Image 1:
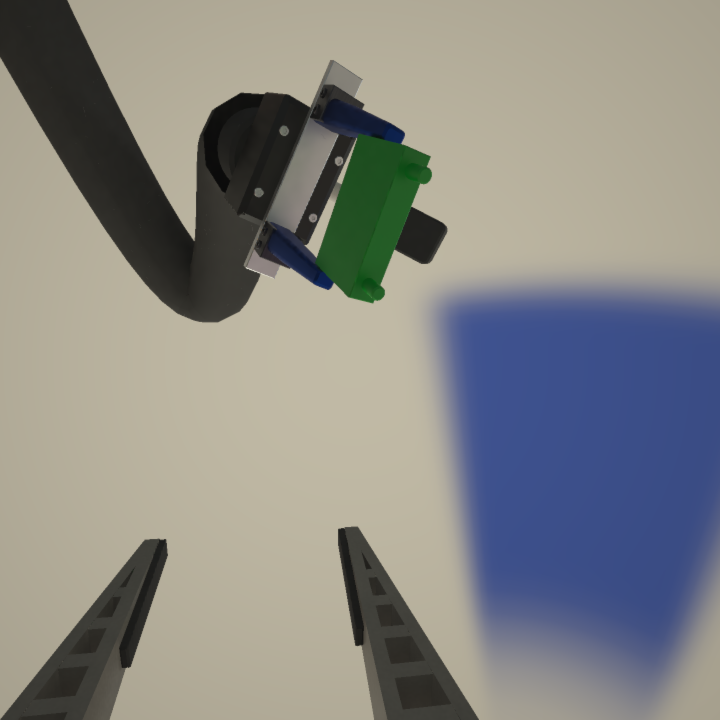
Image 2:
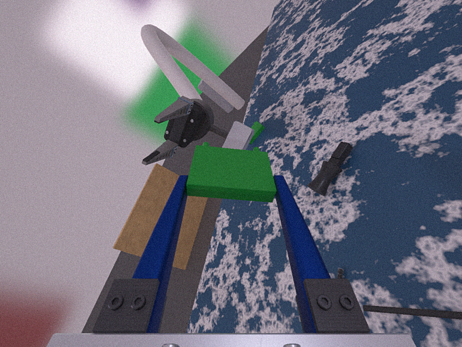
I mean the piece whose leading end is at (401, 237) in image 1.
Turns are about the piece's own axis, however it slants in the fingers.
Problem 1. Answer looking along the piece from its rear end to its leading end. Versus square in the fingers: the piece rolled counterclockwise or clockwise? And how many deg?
7 deg clockwise
